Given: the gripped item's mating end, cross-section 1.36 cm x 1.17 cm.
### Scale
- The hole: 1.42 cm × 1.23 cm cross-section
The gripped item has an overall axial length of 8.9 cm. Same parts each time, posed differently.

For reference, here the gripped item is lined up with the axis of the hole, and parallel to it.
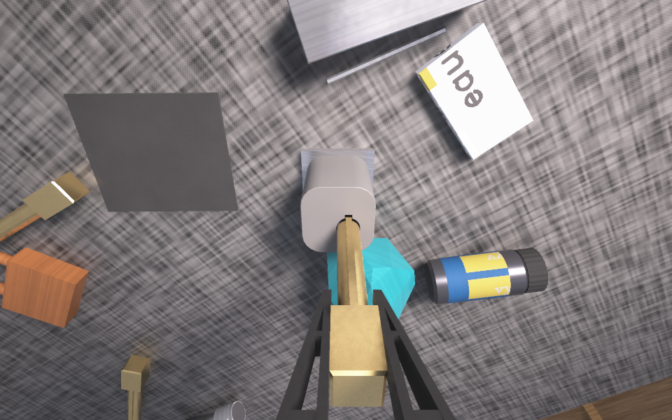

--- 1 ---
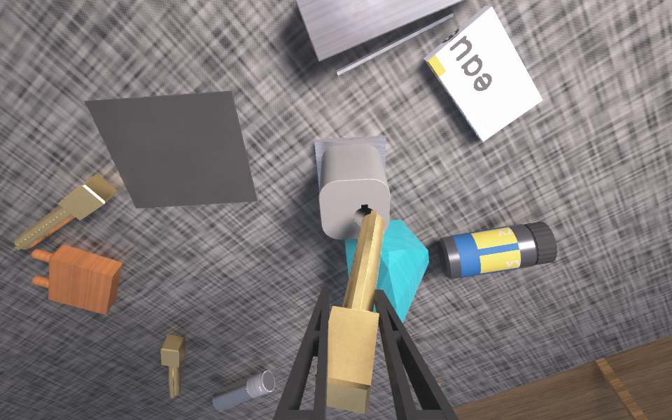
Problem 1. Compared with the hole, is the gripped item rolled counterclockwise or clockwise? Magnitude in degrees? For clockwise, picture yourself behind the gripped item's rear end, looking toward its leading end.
Clockwise, 3°

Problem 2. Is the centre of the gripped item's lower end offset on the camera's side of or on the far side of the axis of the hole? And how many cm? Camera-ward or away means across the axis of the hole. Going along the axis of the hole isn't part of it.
Camera's side, 0.57 cm

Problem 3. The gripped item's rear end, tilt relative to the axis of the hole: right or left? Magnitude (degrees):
Left, 12°

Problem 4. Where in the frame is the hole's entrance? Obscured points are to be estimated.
x=364, y=216

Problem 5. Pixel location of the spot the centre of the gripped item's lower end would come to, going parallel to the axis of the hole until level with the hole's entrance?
x=371, y=207

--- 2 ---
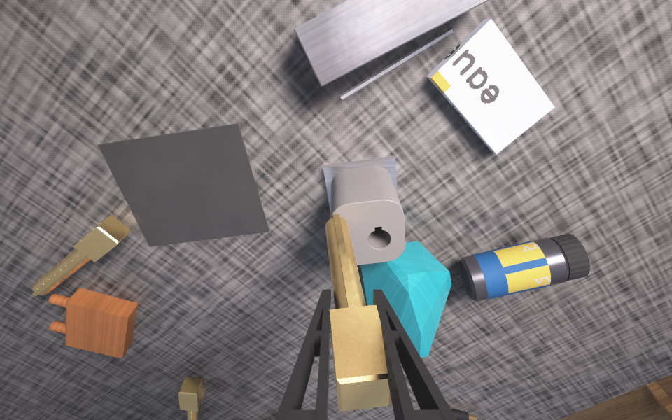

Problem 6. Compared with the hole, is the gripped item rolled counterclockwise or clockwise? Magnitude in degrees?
Clockwise, 6°

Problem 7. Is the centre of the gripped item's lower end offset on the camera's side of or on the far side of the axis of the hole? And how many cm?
Camera's side, 1.19 cm

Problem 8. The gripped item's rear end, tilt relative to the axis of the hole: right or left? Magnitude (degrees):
Right, 5°

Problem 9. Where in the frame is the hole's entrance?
x=379, y=239

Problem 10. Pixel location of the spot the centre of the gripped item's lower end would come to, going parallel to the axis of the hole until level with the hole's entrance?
x=336, y=225

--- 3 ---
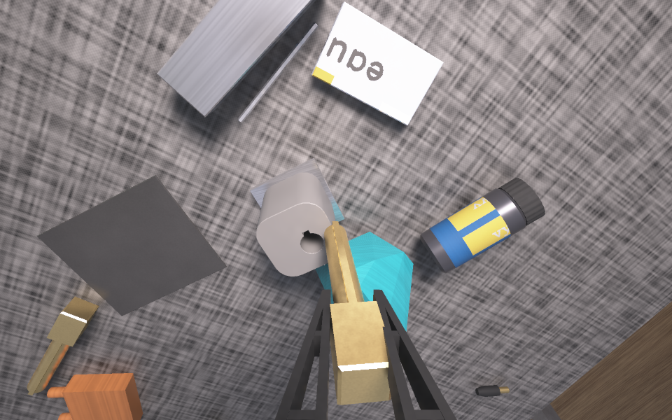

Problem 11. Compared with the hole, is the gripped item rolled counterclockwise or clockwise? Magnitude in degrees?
Clockwise, 25°

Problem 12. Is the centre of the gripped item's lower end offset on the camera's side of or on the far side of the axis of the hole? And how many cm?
Camera's side, 0.41 cm

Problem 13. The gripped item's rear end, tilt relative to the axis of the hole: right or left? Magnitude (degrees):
0°

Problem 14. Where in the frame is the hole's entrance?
x=312, y=243

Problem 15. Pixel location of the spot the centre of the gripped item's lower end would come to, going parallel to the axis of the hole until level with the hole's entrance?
x=334, y=233

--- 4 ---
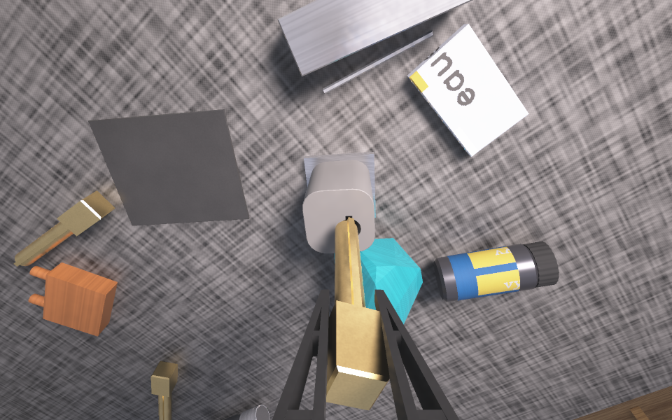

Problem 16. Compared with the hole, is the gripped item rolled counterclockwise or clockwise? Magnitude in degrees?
Clockwise, 23°

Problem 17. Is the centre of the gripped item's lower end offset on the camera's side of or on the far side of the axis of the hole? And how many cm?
Camera's side, 0.43 cm

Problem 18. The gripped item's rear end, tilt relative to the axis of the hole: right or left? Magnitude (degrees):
Right, 2°

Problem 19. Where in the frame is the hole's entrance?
x=349, y=229

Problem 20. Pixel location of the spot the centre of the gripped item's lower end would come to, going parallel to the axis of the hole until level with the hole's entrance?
x=346, y=222

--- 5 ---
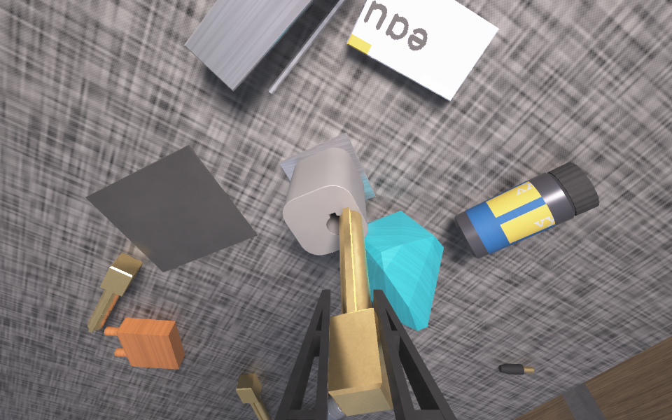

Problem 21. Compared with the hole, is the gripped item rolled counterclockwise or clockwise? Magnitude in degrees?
Clockwise, 7°

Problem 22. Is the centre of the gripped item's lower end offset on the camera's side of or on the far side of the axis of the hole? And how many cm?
Camera's side, 0.47 cm

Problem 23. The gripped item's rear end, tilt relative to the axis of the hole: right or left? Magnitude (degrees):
Right, 1°

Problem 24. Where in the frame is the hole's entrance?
x=338, y=225

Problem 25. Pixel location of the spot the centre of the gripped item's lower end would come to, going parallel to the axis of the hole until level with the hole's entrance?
x=350, y=217

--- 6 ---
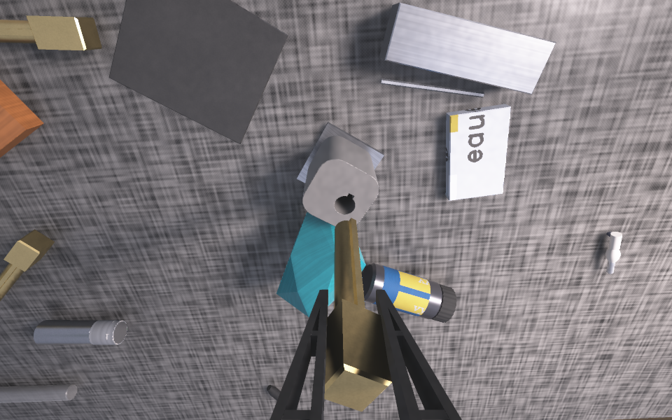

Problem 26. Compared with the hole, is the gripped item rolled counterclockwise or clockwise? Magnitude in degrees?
0°

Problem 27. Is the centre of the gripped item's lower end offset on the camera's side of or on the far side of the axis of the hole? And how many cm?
Camera's side, 0.03 cm

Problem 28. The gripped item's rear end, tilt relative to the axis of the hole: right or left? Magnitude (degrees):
0°

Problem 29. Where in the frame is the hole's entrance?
x=344, y=205

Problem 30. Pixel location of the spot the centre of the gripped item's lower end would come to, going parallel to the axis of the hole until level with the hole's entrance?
x=344, y=205

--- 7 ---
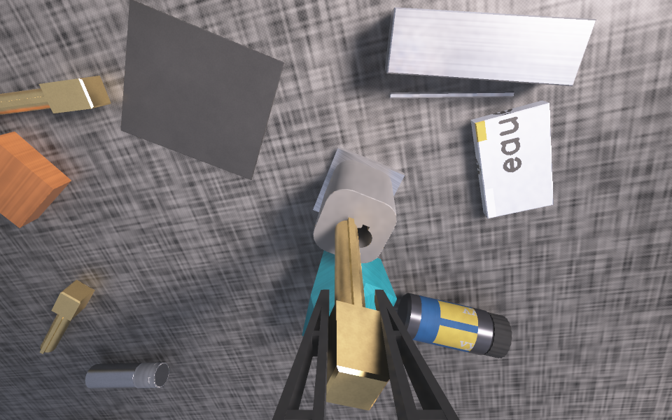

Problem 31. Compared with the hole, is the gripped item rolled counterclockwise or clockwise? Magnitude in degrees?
Counterclockwise, 2°

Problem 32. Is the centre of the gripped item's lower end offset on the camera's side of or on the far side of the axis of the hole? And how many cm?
Camera's side, 0.49 cm

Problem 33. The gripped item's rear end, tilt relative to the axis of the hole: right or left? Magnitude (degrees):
Right, 5°

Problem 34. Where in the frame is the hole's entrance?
x=360, y=238

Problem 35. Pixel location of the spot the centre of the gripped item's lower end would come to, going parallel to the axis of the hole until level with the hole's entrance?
x=346, y=228
